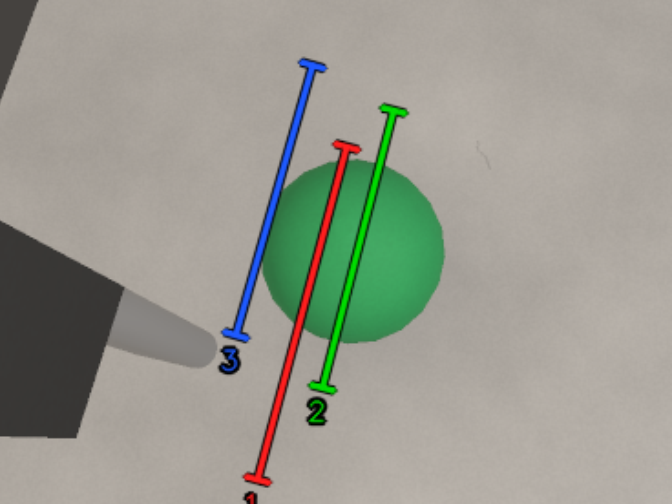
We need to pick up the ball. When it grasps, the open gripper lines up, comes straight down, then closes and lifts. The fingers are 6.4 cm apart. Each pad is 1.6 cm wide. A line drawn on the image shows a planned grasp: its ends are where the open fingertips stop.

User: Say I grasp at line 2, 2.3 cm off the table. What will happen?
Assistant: It's held firmly, and lifts cleanly.
